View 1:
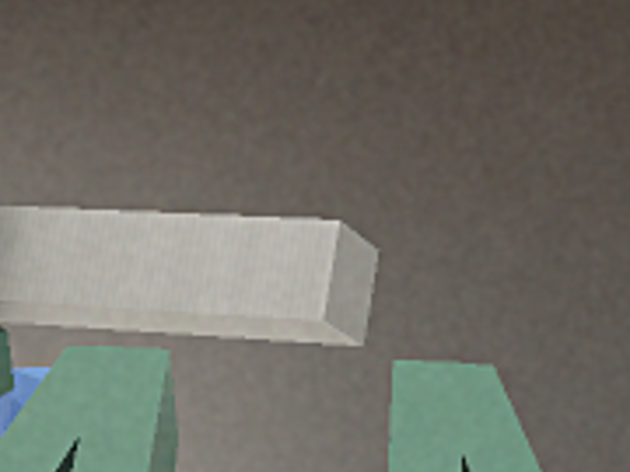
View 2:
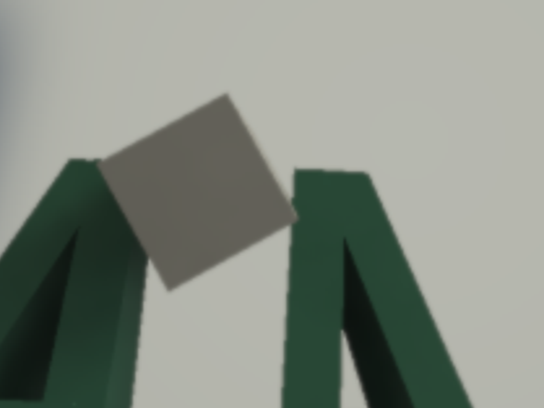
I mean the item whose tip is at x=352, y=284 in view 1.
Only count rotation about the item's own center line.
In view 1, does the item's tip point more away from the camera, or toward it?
Toward
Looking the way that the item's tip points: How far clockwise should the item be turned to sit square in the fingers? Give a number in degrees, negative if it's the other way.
32
